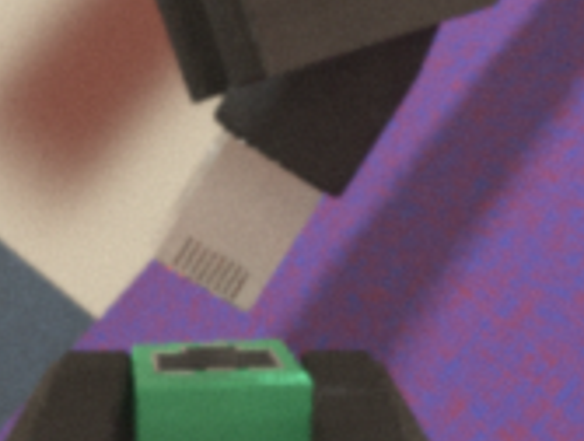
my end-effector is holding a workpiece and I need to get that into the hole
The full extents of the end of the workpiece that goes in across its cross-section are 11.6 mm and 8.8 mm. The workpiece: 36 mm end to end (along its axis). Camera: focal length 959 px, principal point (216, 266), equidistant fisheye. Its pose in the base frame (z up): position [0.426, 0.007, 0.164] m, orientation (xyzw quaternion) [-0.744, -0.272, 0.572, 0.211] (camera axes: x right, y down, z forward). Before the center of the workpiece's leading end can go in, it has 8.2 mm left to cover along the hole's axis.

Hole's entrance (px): (215, 360)
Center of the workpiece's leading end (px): (196, 278)
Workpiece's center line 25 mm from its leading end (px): (324, 78)
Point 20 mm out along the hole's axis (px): (213, 169)
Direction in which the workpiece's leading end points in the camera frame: [-0.54, 0.83, 0.14]
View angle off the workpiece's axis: 81 degrees
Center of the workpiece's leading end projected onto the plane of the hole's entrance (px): (197, 353)
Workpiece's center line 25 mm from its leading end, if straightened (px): (193, 40)
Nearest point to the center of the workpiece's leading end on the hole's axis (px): (215, 283)

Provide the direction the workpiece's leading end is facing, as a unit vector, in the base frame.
[-0.11, -0.98, -0.16]

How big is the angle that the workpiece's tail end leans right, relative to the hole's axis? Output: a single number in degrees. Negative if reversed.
33

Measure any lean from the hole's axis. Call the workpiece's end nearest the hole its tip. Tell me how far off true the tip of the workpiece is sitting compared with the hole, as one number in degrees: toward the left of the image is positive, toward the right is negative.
33°

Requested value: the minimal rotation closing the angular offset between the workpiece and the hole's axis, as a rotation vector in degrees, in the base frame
[32, -4, 5]

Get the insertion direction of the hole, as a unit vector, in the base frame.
[0.00, -0.74, -0.67]

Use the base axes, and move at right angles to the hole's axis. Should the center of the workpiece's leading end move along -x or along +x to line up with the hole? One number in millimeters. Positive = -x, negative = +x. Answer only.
-3

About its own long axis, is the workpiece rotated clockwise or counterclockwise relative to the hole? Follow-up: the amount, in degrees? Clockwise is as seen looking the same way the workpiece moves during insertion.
Counterclockwise, 2 degrees

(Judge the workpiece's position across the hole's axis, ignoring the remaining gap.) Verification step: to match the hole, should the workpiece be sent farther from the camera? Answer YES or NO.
NO

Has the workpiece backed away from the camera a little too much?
Yes

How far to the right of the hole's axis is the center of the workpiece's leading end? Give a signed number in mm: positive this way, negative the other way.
-2

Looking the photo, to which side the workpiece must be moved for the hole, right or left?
Right
